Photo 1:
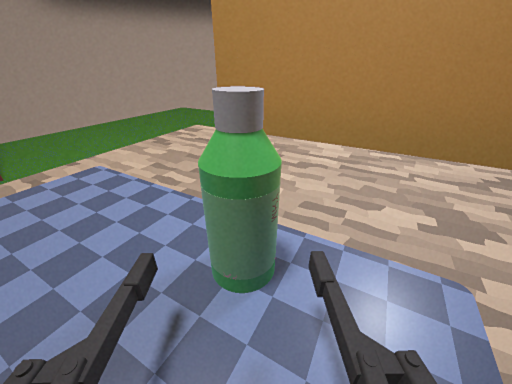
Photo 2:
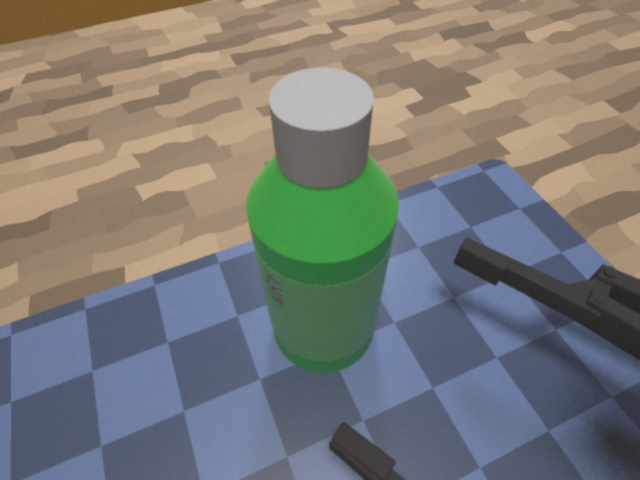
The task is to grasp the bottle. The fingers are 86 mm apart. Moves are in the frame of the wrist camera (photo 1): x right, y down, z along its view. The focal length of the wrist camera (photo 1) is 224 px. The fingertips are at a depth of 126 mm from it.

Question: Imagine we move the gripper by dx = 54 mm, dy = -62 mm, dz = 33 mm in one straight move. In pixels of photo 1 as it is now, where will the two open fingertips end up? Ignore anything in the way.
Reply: (253, 159) and (374, 158)

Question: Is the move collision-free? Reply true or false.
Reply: false

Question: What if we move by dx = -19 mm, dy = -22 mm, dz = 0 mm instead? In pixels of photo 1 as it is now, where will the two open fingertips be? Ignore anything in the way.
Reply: (122, 222) and (275, 220)

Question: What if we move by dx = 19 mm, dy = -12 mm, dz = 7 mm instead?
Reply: (193, 237) and (337, 235)

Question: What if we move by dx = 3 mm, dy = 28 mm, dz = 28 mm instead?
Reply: (178, 290) and (303, 287)
